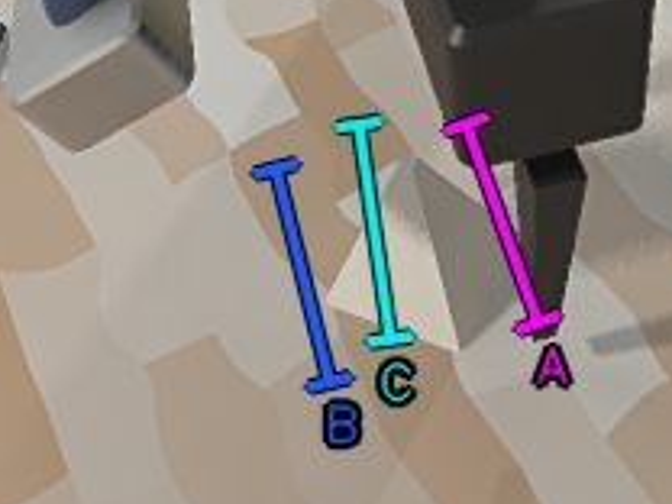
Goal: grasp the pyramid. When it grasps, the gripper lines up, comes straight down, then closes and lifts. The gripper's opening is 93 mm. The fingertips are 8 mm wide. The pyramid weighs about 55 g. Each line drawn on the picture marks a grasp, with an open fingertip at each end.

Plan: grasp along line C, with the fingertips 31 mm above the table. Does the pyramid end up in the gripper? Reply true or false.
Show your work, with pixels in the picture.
Open fingertips: (358, 124) and (390, 339)
Way in: clear.
The fingers overlap it by 13 mm from their tips.
They meet a corner or a slope.
That's too steep for friction to hold.
Answer: false
